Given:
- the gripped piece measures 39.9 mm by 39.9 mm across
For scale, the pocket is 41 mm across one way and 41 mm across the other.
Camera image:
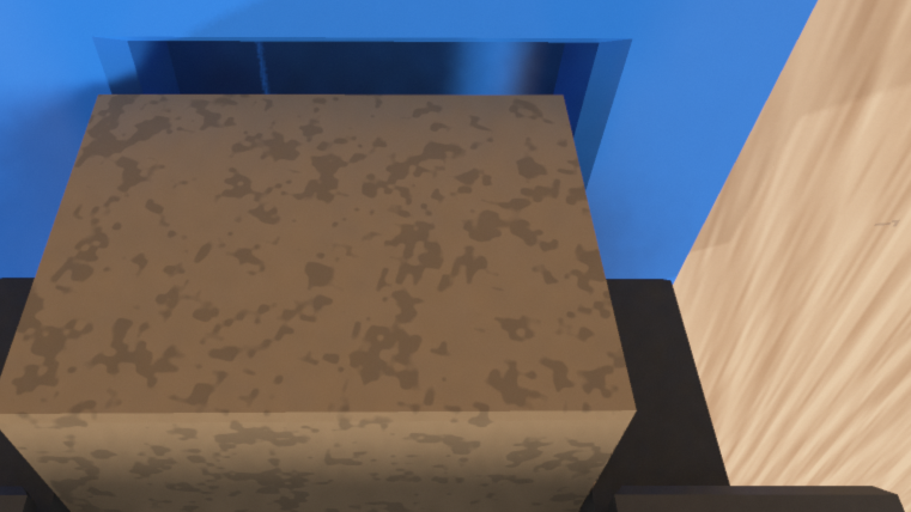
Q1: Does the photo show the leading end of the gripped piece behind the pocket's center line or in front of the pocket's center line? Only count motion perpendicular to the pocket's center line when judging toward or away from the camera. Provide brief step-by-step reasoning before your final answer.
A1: Leading end at (340,233), pocket at (366,208)
Gap along the axis ≈ 1.6 mm
Pushed straight in, it lands at (340,221)
Its miss has a component of 12.9 px away from the viewer
Scale that way ≈ 5.93 px/mm
Offset = 12.9 / 5.93 = 2.2 mm
Final answer: Behind
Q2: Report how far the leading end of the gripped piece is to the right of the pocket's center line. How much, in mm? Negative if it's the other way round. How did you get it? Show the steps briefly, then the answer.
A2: Leading end at (340,233), pocket at (366,208)
Gap along the axis ≈ 1.6 mm
Pushed straight in, it lands at (340,221)
Its miss has a component of 25.4 px to the left
Scale that way ≈ 9.45 px/mm
Offset = 25.4 / 9.45 = 2.7 mm
Final answer: -2.7
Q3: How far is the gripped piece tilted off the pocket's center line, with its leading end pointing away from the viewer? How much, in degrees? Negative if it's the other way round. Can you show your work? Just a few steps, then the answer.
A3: If it were straight, the gripped piece would be seen about 52° from end-on
It's seen about 52° from end-on
Its back end leans 52 - 52 = 0°
Final answer: 0
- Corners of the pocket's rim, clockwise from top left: (122,55), (603,57), (532,312), (203,313)
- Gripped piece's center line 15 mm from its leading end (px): (335,360)
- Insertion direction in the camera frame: [-0.01, -0.76, 0.65]
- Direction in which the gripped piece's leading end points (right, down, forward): [-0.01, -0.75, 0.66]
